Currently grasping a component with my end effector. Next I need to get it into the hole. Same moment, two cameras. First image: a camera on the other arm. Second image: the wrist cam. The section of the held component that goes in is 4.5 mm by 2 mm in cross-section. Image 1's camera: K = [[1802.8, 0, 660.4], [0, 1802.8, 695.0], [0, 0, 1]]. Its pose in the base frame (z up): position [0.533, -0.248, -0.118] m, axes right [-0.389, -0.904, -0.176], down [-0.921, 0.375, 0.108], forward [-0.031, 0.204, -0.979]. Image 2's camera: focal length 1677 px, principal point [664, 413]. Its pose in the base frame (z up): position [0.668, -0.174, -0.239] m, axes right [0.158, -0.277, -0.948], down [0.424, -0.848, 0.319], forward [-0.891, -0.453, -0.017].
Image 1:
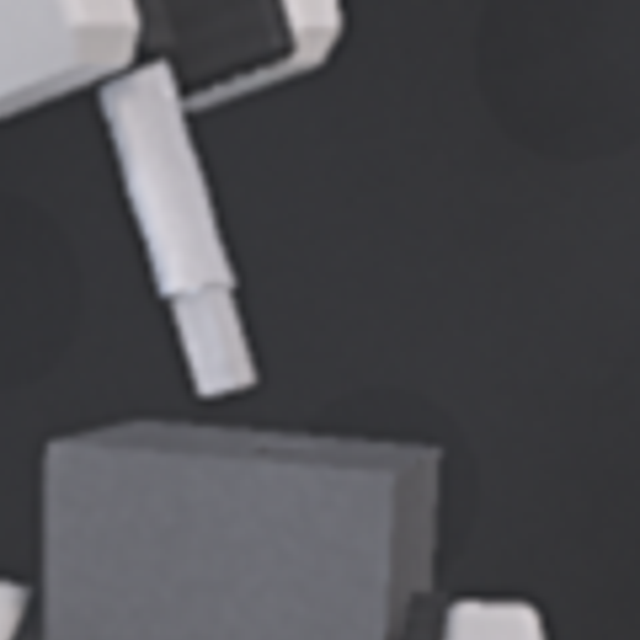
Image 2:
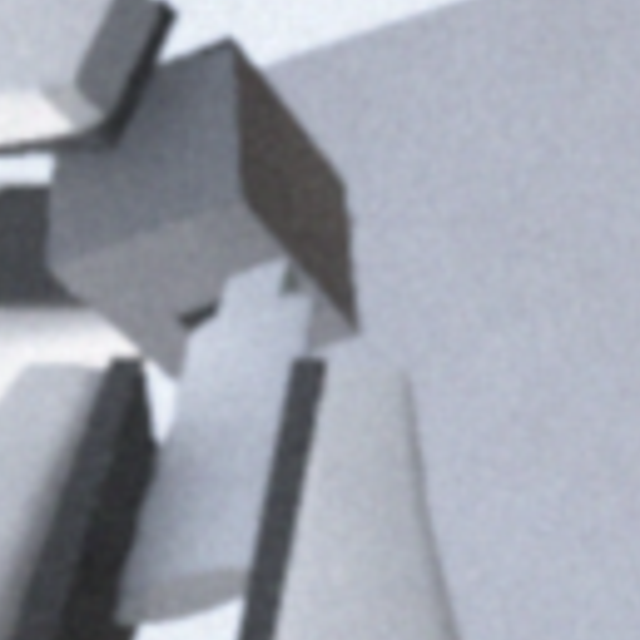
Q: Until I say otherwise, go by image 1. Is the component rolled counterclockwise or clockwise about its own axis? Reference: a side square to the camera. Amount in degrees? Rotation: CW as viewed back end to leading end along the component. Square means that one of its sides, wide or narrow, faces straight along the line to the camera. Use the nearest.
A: Unclear from this view: somewhere between 26.0° clockwise and 6.0° counterclockwise. A closer look or another angle would help.

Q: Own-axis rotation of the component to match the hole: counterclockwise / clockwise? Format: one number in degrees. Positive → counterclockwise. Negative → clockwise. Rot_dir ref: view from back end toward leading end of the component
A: 0.3

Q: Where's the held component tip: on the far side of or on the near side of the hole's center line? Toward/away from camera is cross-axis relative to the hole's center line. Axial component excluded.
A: far side

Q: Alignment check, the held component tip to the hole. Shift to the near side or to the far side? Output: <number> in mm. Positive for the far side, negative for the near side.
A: -7.2

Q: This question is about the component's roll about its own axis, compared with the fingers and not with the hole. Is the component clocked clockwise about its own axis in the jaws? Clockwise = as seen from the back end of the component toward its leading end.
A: no

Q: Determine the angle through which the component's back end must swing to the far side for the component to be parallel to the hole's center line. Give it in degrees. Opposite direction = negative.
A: -4.8

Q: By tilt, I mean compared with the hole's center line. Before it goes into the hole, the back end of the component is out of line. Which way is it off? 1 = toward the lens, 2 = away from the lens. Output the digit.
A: 2

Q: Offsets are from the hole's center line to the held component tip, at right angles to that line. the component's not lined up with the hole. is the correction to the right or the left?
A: to the right

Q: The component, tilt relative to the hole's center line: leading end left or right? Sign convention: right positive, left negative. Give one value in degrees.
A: 18.9
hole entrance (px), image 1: [278, 447]
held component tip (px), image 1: [229, 389]
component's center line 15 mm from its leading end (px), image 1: [149, 127]
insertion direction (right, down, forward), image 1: [-0.09, 0.97, 0.23]
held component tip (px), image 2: [264, 278]
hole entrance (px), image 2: [217, 315]
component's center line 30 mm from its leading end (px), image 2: [194, 573]
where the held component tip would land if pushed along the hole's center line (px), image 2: [263, 252]
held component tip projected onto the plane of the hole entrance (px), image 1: [228, 431]
